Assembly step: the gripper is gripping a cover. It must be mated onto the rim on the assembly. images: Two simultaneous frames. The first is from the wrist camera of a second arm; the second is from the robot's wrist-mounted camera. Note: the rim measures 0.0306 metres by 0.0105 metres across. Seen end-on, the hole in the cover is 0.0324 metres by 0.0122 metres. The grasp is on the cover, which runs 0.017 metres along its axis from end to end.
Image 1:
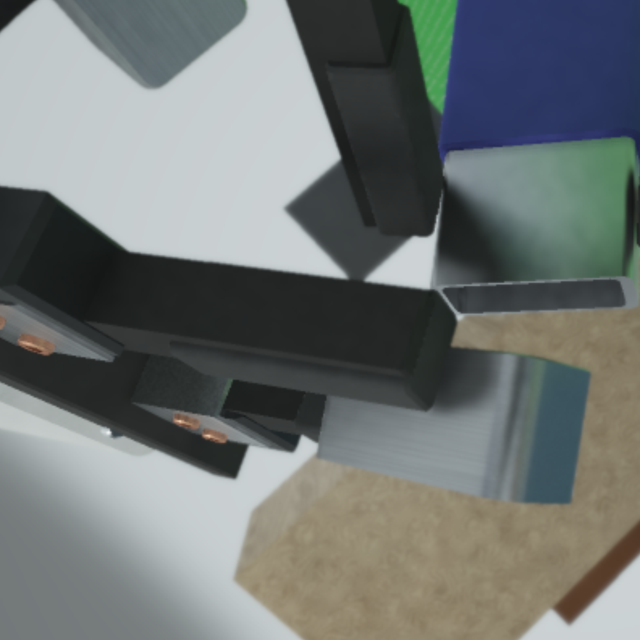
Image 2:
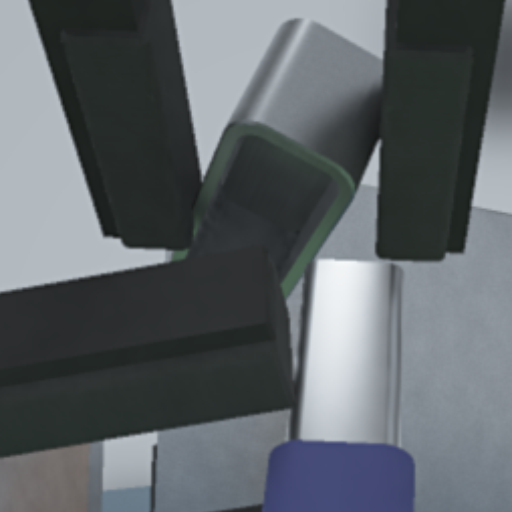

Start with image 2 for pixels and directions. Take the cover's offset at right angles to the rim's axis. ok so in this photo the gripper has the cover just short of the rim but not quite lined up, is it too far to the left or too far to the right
too far to the left
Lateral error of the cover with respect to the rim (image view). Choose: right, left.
Left
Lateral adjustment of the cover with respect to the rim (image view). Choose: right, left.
Right
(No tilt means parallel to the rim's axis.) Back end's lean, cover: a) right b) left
a
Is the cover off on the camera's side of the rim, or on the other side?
the camera's side
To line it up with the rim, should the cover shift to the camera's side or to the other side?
the other side
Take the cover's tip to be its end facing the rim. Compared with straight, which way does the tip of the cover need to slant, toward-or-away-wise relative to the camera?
Toward the camera
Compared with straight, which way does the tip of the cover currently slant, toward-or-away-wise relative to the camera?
Away from the camera
